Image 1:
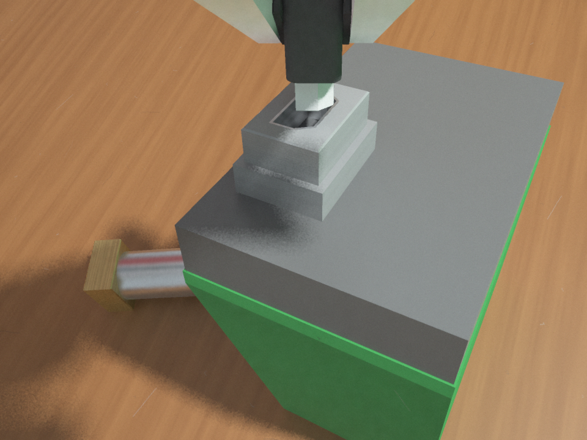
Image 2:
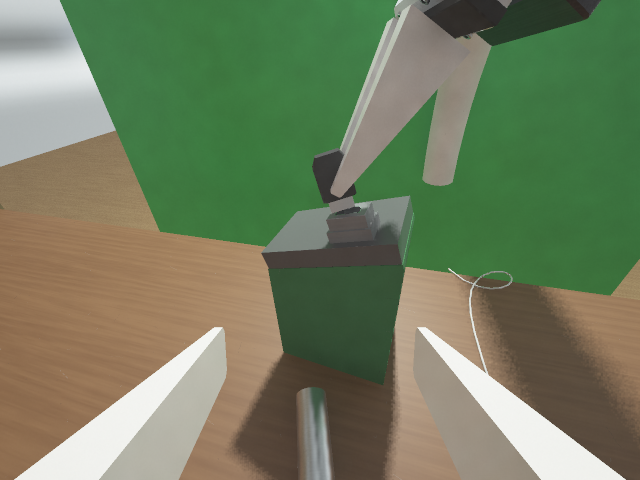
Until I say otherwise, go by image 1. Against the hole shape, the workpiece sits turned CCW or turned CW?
CCW

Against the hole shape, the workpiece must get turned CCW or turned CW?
CW

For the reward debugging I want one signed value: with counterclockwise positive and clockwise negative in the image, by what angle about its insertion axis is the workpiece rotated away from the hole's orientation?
24°

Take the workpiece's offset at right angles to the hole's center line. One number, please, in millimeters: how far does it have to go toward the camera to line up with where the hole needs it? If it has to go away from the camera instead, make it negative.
+3 mm

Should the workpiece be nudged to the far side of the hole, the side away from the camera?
No

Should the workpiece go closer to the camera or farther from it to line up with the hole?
Closer

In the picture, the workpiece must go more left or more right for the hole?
More left

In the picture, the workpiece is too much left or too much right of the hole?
Too much right
